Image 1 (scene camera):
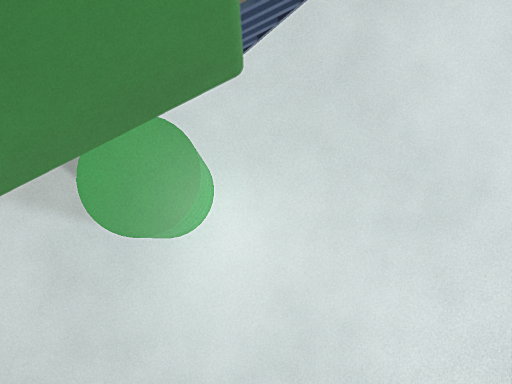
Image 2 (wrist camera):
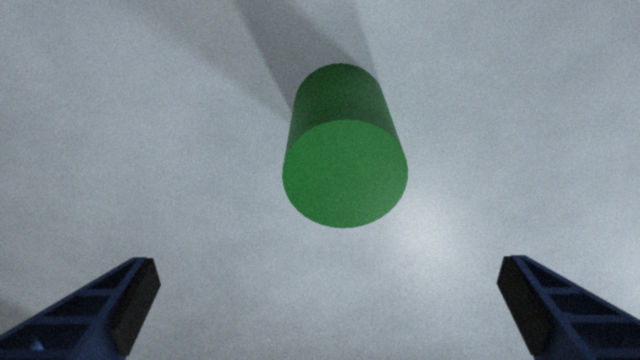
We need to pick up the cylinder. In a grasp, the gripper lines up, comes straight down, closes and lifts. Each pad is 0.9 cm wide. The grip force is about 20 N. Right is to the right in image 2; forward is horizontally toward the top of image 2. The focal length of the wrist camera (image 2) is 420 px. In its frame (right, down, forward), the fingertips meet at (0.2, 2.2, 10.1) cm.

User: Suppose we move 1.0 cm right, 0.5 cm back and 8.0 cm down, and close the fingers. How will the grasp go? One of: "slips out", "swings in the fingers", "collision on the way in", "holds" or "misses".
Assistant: holds

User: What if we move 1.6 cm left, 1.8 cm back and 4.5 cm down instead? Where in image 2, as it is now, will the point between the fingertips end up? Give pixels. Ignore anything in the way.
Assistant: (281, 218)

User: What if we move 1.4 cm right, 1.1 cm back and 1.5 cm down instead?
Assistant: (376, 262)
